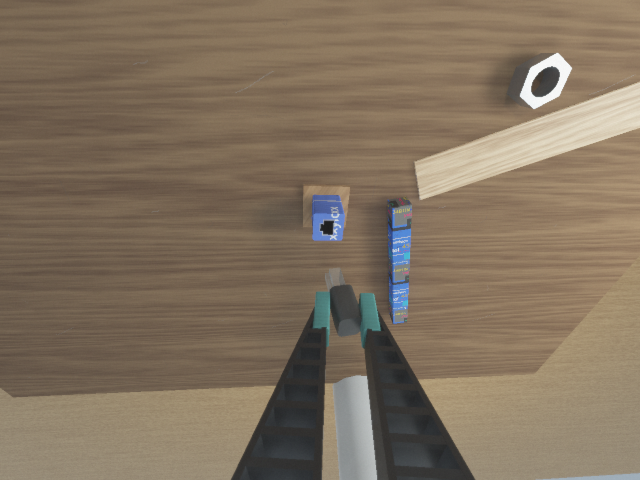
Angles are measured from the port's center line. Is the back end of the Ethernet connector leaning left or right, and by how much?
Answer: Right, 7°
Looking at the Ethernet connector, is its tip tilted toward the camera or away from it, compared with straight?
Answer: toward
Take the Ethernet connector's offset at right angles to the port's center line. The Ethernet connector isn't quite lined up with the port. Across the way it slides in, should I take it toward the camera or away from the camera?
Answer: toward
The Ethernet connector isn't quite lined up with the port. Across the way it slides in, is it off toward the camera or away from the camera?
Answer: away
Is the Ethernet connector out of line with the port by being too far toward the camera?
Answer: No
